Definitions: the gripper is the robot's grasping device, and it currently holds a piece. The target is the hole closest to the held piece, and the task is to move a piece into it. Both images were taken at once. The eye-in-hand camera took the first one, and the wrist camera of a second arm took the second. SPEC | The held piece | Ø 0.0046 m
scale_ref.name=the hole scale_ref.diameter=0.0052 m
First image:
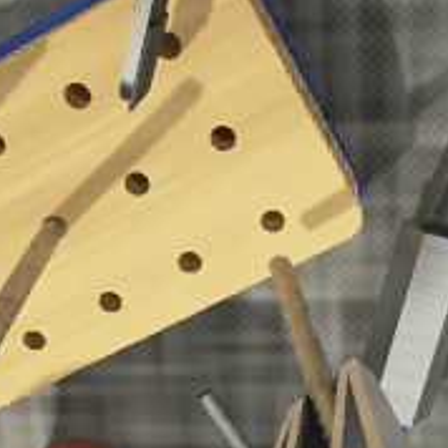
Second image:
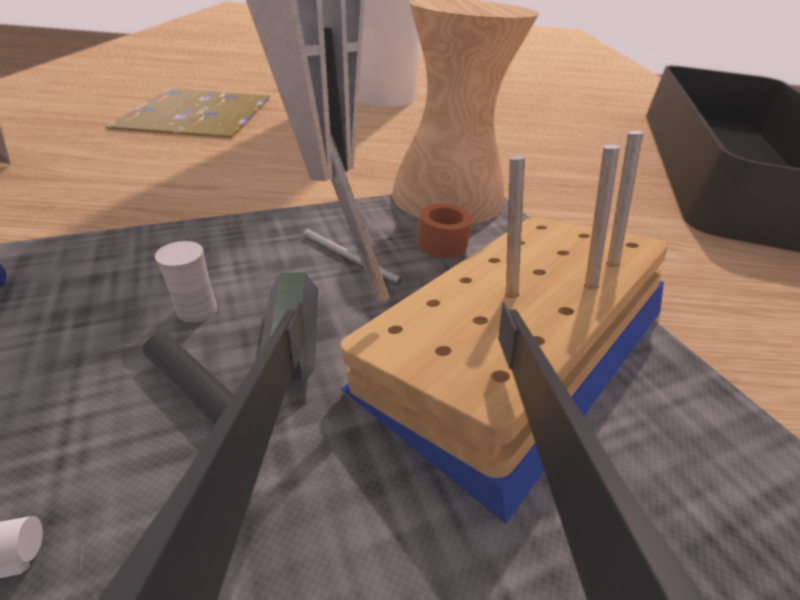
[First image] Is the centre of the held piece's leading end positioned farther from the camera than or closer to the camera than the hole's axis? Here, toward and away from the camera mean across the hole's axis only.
farther
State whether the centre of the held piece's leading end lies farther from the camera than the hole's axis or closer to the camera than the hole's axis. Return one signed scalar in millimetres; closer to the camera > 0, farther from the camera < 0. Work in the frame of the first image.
-5
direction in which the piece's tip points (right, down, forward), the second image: [0.28, 0.80, 0.53]
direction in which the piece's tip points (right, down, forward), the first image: [-0.22, -0.52, 0.83]
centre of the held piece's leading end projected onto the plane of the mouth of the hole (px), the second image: (386, 322)
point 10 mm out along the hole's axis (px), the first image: (272, 241)
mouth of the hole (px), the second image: (395, 329)
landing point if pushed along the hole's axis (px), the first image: (280, 244)
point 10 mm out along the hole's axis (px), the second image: (391, 304)
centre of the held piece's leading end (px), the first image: (279, 265)
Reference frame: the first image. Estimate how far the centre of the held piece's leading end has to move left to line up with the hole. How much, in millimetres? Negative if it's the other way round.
2
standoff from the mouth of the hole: 10 mm
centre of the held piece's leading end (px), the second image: (382, 298)
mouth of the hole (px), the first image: (272, 221)
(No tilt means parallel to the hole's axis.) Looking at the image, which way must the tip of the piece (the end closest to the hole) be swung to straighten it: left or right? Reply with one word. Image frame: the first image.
right
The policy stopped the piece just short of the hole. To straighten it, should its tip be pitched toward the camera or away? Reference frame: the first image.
Its tip should be pitched away from the camera.
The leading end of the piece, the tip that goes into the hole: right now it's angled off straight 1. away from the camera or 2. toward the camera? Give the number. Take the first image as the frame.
2
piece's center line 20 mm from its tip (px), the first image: (298, 317)
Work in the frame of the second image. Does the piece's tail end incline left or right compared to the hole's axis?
left
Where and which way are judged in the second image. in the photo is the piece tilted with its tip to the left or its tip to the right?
right
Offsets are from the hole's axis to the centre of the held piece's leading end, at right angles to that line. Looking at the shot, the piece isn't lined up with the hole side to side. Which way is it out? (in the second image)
Left
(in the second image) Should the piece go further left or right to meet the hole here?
right
